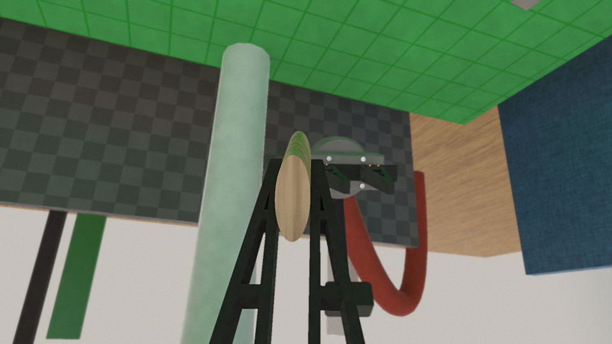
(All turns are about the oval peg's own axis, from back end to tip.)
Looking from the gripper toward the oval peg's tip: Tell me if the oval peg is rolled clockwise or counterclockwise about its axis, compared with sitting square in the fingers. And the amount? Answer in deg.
clockwise, 0.7°

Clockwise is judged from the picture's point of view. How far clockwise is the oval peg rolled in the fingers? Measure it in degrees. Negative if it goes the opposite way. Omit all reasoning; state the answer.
0.7

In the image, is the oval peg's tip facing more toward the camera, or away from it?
away
